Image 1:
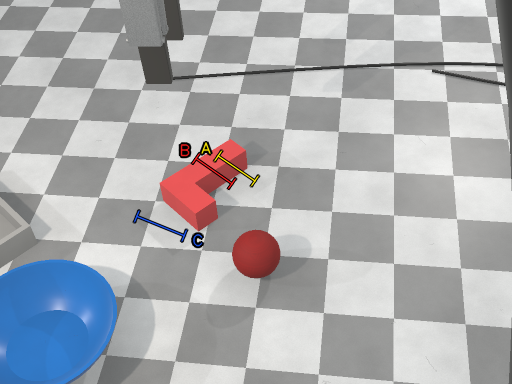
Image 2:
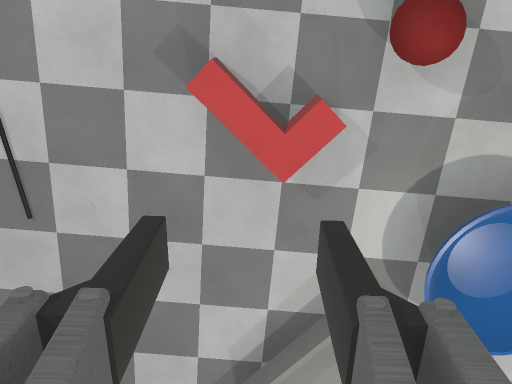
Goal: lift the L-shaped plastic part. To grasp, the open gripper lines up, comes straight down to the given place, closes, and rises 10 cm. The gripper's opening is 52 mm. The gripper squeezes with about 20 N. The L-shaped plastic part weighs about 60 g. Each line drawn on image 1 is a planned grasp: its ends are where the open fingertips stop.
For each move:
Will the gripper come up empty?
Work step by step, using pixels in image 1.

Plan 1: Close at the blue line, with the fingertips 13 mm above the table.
Open fingertips: [136, 216] and [184, 235]
Way in: clear.
Between the pads: nothing. They close 9 mm to the side of it.
Answer: Yes
